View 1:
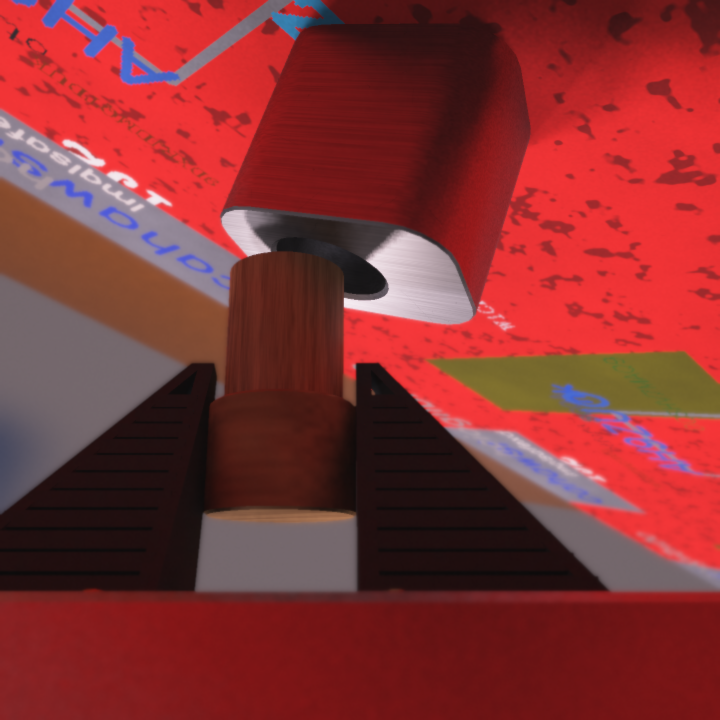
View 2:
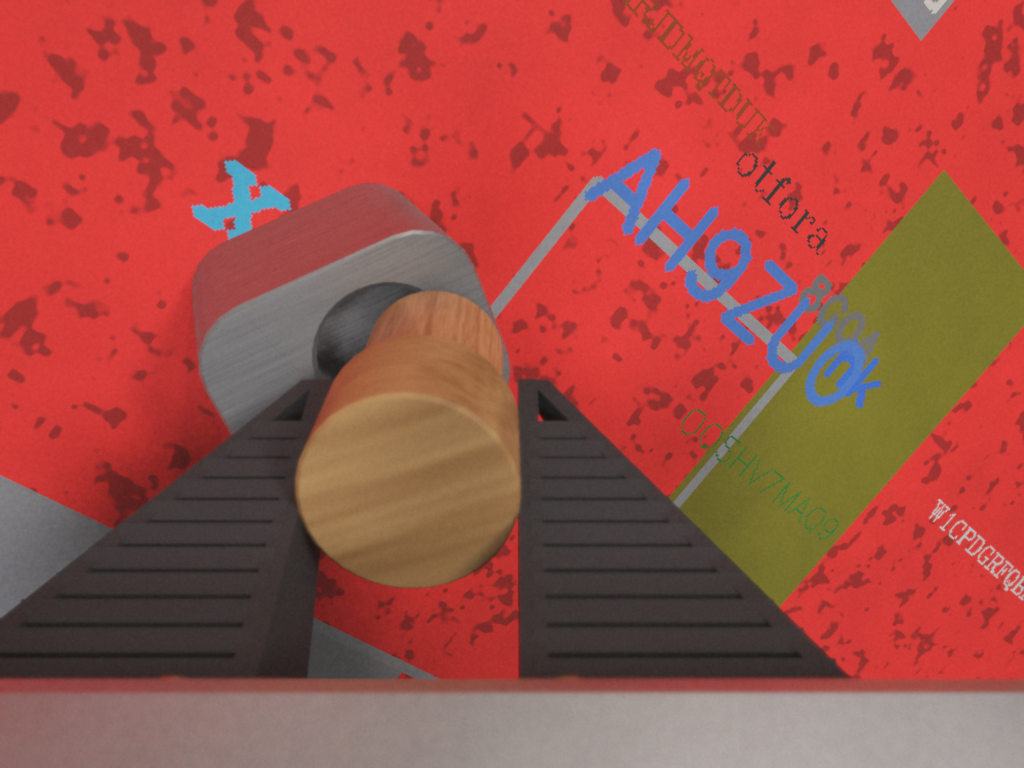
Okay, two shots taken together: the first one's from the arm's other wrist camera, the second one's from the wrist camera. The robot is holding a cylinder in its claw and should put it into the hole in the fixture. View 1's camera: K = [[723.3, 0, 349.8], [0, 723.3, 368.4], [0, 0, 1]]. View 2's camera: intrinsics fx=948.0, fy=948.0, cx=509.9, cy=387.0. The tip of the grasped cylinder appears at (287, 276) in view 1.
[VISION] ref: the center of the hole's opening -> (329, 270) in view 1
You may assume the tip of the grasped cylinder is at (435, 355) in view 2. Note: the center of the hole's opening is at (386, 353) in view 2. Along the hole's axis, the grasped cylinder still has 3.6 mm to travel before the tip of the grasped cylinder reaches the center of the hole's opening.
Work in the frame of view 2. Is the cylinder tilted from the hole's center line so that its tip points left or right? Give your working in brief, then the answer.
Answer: Tip at (435, 355)
30 mm back along its center line: (419, 439)
If it were straight, that would be at (492, 433)
The difference has a component of 70.9 px left
At about 7.42 px/mm, that's 70.9 / 7.42 = 9.6 mm
Its tail end leans asin(9.6 / 30) = 19° that way, so its tip points right
Answer: right
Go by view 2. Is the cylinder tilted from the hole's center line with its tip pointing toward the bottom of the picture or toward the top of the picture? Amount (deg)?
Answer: 0 deg
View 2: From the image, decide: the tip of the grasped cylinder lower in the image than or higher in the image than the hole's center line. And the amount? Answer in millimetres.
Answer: 0.1 mm higher
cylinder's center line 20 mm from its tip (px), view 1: (284, 377)
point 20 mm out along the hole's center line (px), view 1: (293, 366)
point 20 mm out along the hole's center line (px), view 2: (415, 401)
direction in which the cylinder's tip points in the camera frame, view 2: [0.00, -0.40, 0.92]
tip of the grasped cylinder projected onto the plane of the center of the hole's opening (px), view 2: (430, 347)
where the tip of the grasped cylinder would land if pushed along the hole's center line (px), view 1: (293, 260)
